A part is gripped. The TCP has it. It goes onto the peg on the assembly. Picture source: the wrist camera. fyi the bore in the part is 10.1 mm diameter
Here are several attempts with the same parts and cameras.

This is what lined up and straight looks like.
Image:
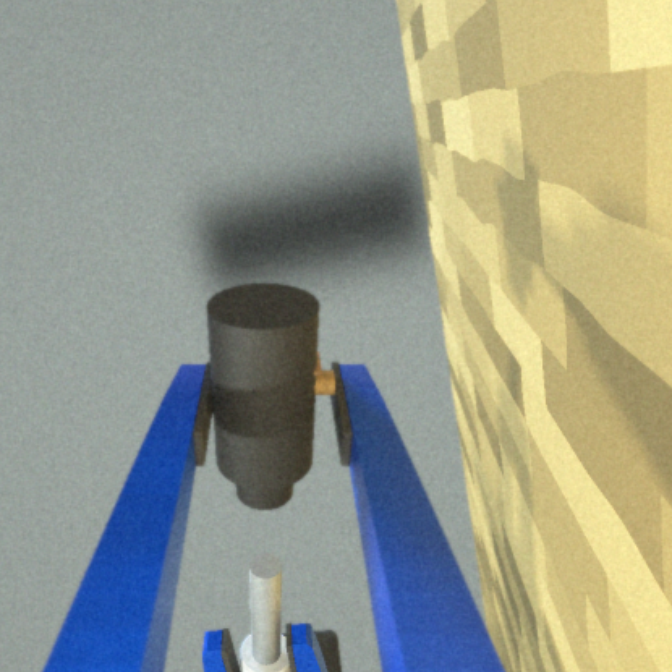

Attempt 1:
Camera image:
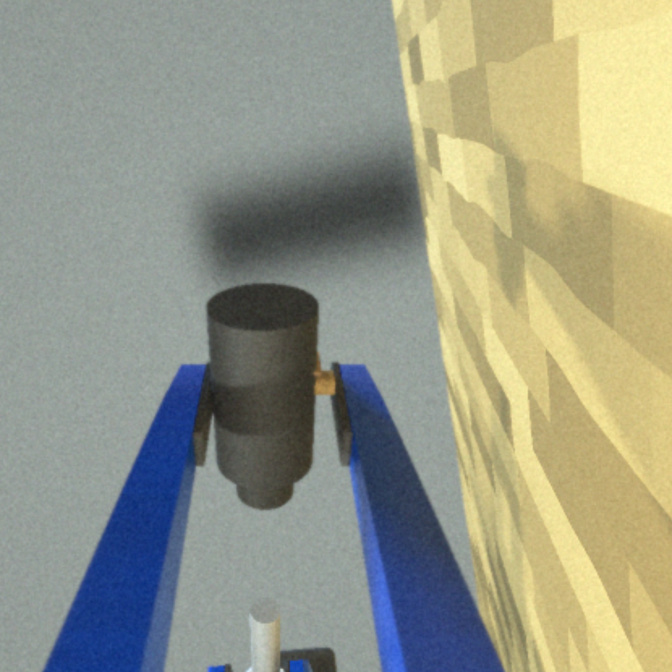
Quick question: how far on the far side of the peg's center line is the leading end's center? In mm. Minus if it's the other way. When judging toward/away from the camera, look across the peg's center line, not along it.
-0.1
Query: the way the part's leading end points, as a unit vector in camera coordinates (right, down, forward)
[0.02, 0.85, 0.52]
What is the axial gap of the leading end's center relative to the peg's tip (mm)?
50.1 mm

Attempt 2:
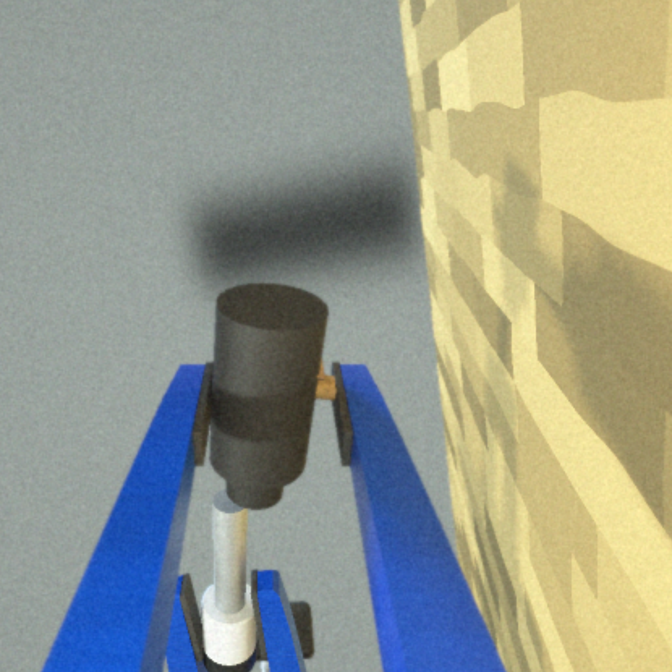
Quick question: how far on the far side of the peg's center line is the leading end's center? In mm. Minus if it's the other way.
1.2
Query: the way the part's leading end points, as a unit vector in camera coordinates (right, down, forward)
[-0.07, 0.85, 0.52]
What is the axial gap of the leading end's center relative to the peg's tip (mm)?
2.7 mm

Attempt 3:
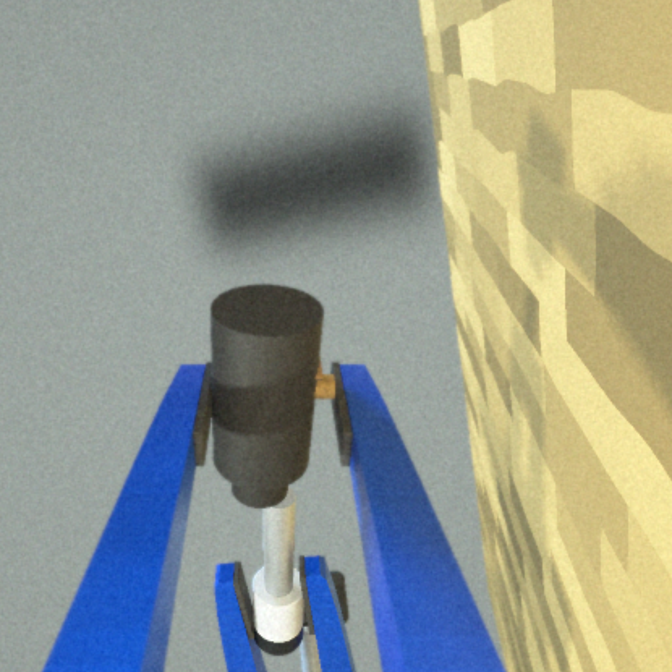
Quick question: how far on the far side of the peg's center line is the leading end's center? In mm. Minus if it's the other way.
-5.1
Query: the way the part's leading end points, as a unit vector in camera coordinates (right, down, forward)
[-0.03, 0.83, 0.55]
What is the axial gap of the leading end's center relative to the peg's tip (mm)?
8.4 mm

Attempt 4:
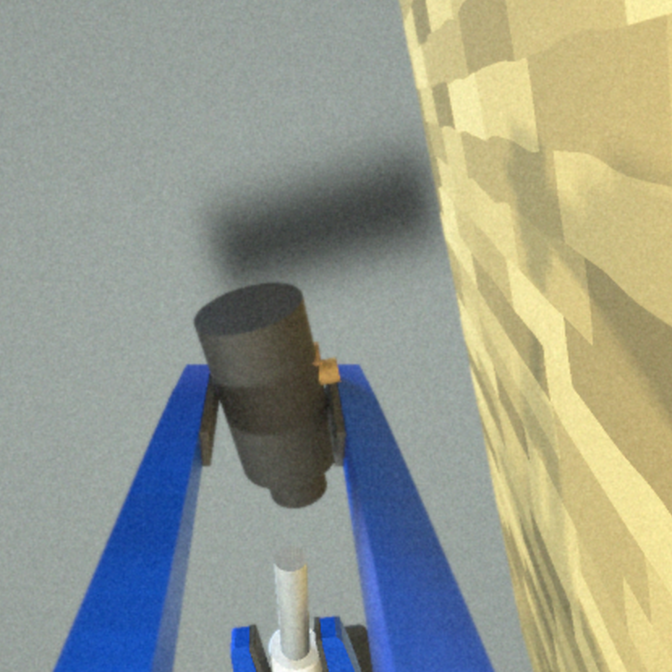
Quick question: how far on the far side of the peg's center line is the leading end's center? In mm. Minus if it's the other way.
1.3
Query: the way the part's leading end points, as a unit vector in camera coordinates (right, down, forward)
[0.25, 0.83, 0.50]
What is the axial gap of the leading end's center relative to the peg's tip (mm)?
25.0 mm

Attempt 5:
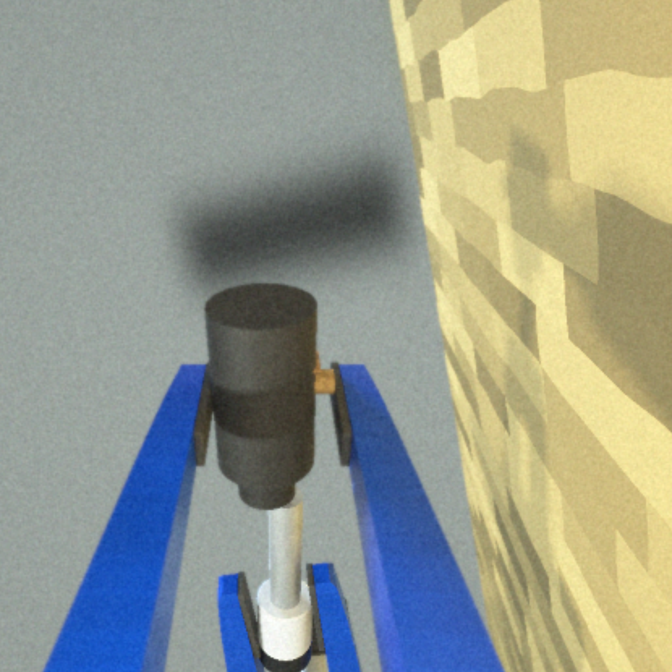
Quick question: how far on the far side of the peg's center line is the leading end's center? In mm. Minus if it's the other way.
-0.5
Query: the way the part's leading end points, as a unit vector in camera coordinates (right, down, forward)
[0.04, 0.86, 0.51]
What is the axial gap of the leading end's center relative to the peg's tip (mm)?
2.2 mm

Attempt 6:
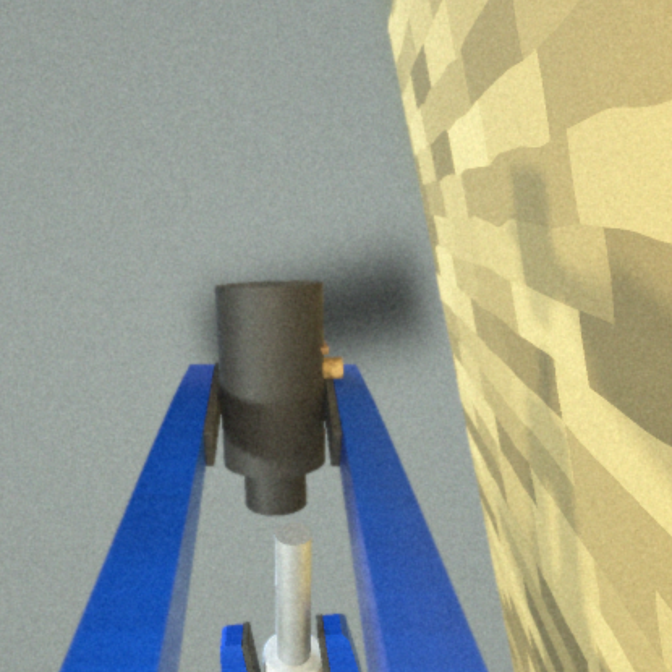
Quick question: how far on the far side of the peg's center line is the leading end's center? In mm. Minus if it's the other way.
-0.2
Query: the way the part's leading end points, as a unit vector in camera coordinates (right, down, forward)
[0.04, 0.98, 0.21]
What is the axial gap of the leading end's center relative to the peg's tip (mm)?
9.4 mm

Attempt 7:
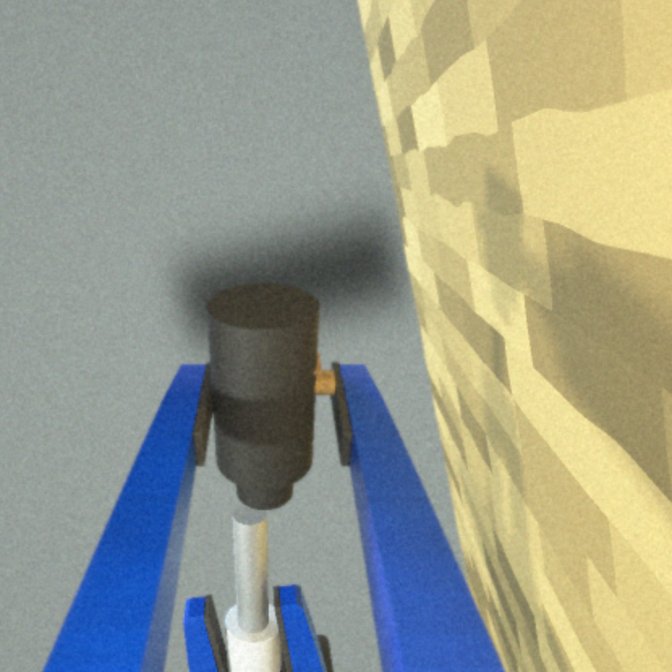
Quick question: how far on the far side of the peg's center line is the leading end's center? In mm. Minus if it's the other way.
-0.1
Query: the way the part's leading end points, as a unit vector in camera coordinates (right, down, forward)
[0.01, 0.86, 0.51]
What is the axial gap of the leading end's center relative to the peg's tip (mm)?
7.6 mm
